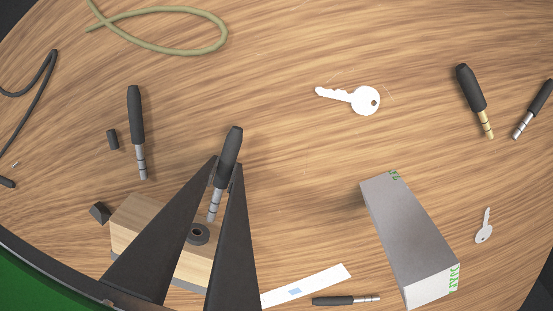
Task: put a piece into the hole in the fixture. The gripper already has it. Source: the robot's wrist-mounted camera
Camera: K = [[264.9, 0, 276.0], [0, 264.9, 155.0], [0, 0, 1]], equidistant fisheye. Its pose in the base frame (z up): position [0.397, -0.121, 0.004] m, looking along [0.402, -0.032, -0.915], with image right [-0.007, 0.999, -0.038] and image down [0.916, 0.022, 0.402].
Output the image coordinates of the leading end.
(209, 220)
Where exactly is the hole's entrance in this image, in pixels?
(196, 231)
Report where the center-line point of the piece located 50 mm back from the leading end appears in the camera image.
(228, 158)
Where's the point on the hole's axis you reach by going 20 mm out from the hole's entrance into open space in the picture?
(201, 210)
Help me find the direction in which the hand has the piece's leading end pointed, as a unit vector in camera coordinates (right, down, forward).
[-0.34, 0.88, 0.33]
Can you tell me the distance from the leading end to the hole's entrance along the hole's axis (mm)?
9.5 mm
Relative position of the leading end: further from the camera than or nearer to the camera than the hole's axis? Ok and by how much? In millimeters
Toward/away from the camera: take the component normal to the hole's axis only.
Further, 4.5 mm
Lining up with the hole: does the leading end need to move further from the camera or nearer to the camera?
Nearer
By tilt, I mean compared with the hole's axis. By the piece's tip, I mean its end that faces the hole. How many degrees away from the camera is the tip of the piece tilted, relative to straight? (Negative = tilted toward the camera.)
-3°
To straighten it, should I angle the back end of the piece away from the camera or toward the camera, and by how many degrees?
Toward the camera, 3 degrees
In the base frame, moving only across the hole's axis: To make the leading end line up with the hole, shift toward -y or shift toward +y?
-y
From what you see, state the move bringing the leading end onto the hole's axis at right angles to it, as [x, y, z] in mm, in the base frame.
[-2.1, -6.4, 5.4]
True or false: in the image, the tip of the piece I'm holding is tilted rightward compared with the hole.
False
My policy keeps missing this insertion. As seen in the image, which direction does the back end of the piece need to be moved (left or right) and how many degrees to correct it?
Left, 2 degrees
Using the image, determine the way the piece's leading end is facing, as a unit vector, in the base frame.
[0.94, -0.33, 0.06]
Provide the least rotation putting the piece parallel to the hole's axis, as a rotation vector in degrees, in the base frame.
[1, 3, 1]
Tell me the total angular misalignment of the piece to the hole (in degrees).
4°
